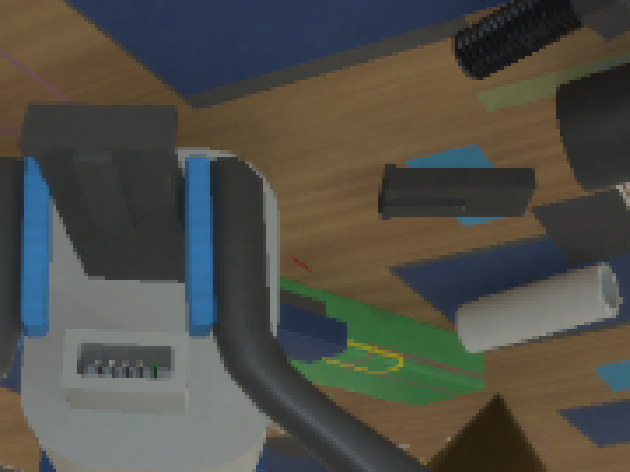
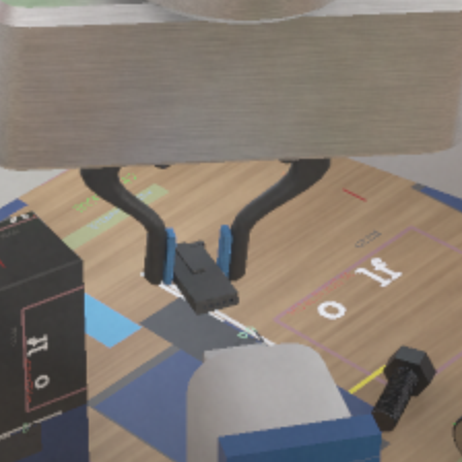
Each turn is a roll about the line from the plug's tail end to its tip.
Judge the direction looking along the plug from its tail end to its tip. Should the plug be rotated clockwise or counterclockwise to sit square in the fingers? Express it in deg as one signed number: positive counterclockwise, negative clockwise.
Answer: 8
